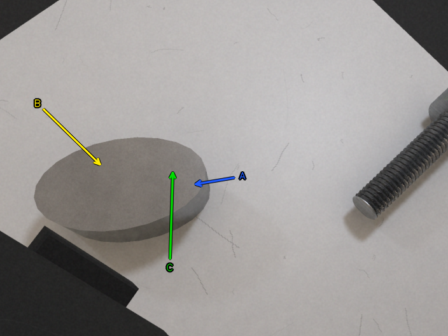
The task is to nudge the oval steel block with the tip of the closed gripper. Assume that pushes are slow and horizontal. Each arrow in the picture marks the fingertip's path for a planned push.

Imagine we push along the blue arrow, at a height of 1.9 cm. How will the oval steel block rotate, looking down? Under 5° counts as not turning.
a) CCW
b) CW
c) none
c
